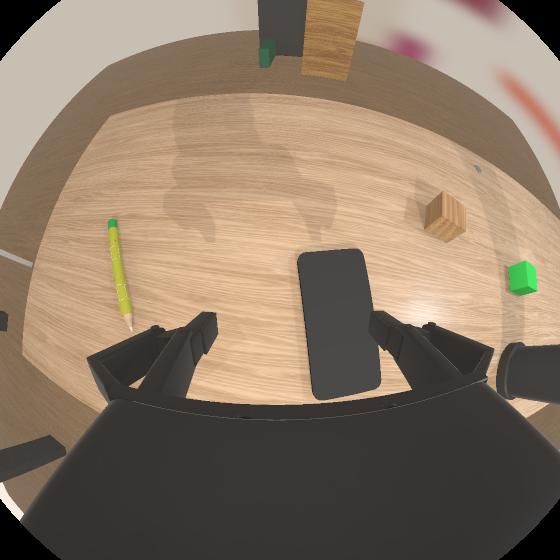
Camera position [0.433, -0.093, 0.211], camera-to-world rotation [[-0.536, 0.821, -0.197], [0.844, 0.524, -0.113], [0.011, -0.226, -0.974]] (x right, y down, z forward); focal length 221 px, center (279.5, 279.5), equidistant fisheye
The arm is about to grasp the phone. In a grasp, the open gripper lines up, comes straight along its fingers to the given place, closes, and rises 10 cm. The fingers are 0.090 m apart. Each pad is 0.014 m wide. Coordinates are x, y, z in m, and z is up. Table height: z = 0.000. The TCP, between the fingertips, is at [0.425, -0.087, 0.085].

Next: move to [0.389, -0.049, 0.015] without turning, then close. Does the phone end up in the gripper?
No.
